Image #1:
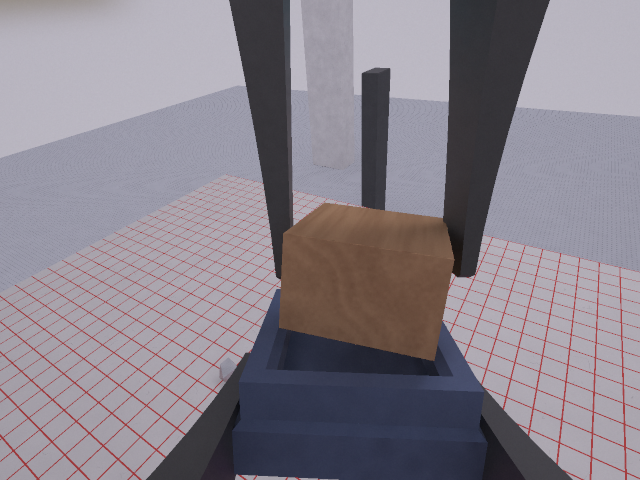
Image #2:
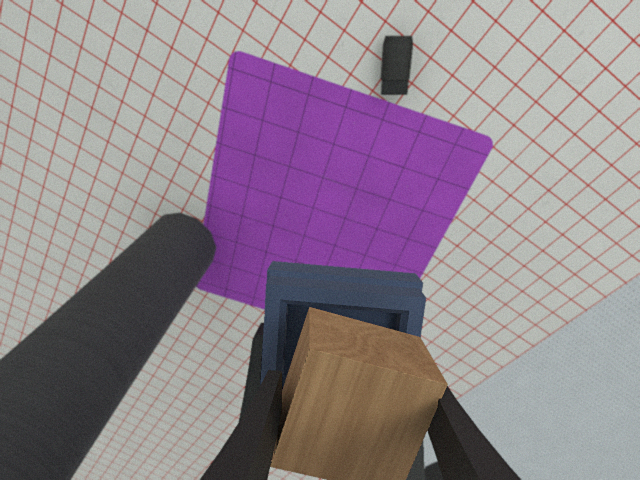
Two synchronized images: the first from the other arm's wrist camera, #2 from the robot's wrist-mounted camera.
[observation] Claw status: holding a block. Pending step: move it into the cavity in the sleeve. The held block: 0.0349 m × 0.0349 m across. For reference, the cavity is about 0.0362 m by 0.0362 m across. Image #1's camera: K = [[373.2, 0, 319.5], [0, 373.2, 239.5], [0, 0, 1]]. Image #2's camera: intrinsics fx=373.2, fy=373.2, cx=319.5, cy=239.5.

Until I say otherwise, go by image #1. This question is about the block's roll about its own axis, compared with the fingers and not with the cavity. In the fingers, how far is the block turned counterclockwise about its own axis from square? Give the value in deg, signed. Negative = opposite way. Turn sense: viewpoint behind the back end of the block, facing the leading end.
-16

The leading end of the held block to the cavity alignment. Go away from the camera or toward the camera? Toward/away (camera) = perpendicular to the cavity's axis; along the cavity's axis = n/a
Toward

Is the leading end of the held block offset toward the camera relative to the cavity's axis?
No

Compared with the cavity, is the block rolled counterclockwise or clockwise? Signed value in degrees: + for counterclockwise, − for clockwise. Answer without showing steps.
-12

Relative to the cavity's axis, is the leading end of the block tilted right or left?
Left

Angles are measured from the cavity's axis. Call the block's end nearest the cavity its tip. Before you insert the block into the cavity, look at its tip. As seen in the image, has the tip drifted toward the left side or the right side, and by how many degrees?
The left side, 4 degrees
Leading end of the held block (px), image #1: [364, 308]
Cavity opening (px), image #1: [354, 327]
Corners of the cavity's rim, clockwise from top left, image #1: [294, 297], [410, 301], [441, 370], [276, 364]
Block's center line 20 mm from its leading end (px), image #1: [373, 236]
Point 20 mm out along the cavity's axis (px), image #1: [357, 255]
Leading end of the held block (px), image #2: [347, 371]
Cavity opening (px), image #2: [338, 364]
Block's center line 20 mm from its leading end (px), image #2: [355, 418]
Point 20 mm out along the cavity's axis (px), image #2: [340, 402]
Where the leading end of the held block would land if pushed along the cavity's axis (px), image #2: [346, 363]
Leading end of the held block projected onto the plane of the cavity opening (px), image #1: [363, 326]

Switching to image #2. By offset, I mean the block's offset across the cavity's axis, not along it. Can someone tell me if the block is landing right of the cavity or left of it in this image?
It's landing right of it.

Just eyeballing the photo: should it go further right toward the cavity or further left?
It should go further left.
